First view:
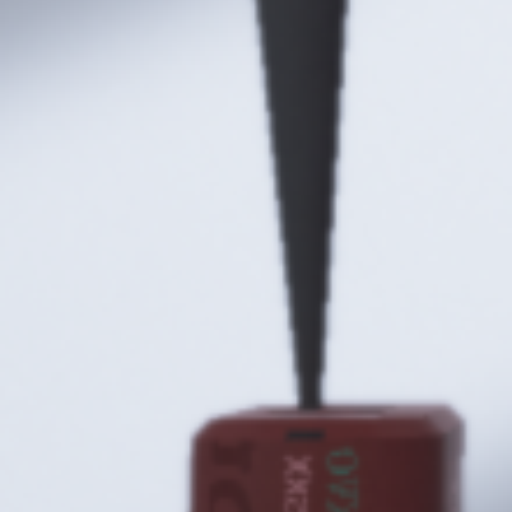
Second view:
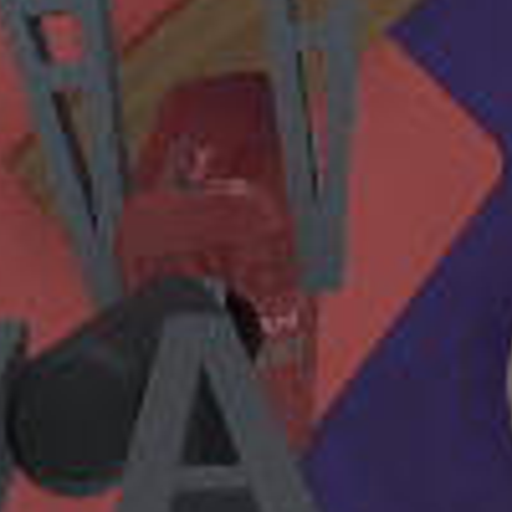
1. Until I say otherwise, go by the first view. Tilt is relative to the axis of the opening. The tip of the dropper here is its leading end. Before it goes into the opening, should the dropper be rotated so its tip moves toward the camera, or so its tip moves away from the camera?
It should be rotated so its tip moves toward the camera.
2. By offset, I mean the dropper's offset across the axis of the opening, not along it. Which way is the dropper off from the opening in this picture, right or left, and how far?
Left, 2 mm
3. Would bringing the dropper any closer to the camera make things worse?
Yes
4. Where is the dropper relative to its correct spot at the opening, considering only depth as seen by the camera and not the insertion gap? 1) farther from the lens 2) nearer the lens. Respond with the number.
2
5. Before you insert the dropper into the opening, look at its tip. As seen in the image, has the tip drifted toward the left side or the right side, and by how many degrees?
The right side, 2 degrees
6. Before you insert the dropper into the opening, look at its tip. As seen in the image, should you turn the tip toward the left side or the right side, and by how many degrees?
The left side, 2 degrees
